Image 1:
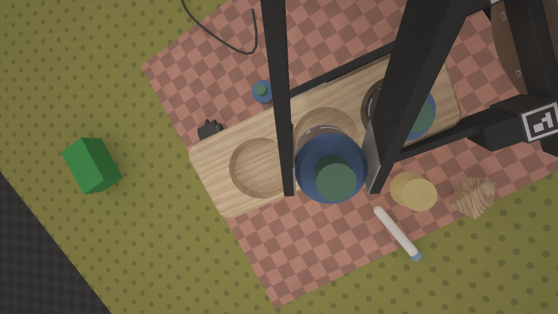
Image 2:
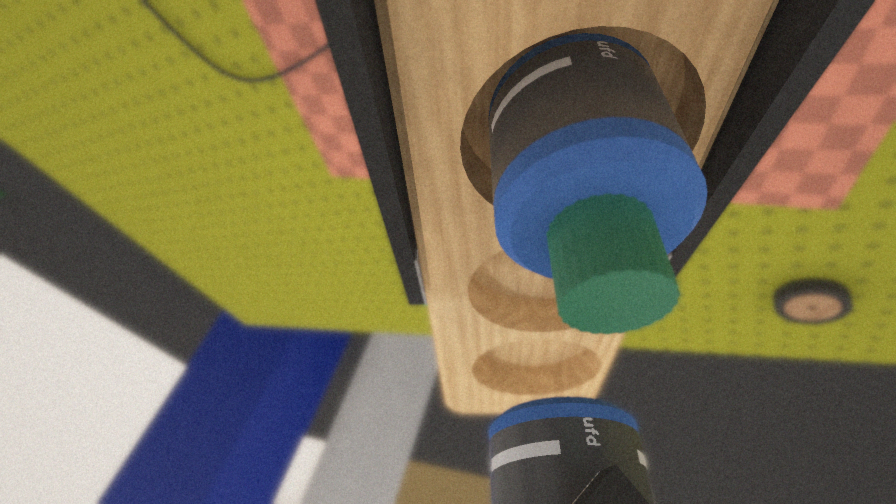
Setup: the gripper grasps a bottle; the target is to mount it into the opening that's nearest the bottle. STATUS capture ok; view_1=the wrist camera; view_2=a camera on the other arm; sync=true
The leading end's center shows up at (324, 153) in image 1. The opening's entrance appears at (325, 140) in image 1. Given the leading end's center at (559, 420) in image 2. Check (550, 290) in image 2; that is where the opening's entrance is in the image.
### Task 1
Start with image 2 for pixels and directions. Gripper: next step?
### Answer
It's lined up and straight, so slide it straight in.
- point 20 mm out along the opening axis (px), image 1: (329, 148)
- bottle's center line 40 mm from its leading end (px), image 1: (335, 181)
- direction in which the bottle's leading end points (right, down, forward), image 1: [0.05, -0.25, 0.97]
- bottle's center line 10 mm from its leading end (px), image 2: (566, 474)
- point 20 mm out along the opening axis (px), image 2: (561, 371)
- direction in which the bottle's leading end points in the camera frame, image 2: [0.02, -0.77, 0.63]
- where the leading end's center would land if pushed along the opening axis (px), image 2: (543, 299)
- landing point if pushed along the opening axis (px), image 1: (318, 141)
